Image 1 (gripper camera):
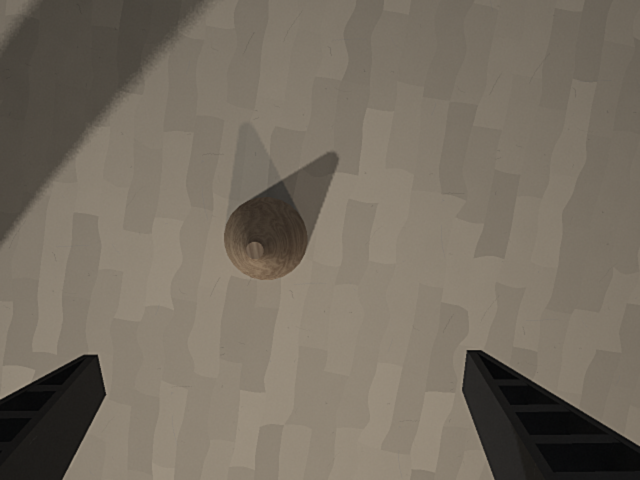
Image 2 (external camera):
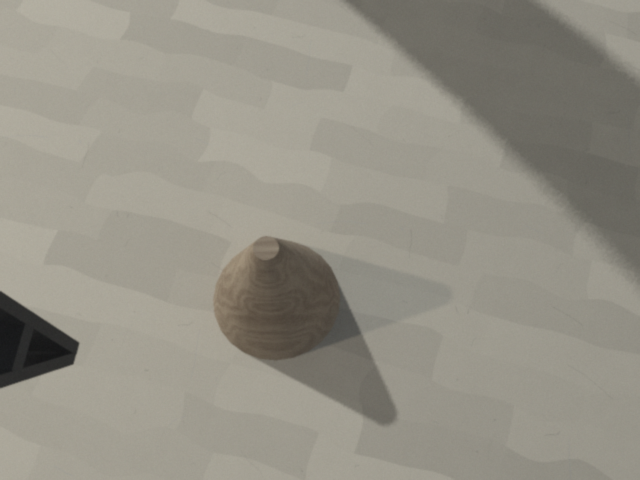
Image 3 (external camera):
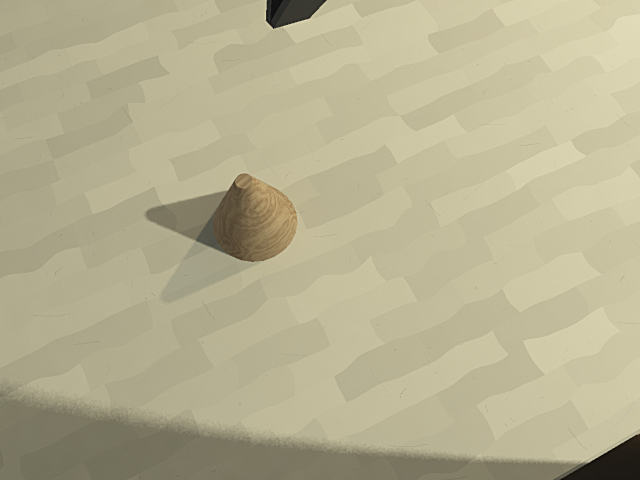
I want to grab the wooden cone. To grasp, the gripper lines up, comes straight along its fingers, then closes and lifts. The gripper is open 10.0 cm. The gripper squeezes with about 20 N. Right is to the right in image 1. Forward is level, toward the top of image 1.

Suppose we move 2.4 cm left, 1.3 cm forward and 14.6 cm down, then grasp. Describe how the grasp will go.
It's held firmly, and lifts cleanly.

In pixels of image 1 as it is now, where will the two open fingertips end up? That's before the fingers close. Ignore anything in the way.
[171, 253] and [346, 251]
